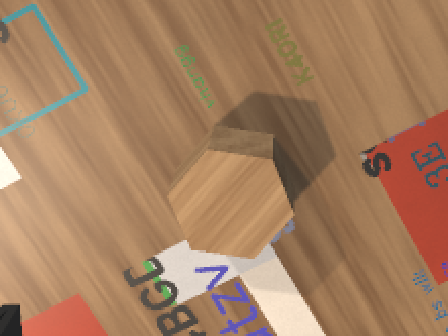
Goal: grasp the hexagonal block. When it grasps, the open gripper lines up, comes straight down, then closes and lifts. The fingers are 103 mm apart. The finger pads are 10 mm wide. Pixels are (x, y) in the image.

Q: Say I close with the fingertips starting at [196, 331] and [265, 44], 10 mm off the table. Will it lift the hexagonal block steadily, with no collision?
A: Yes
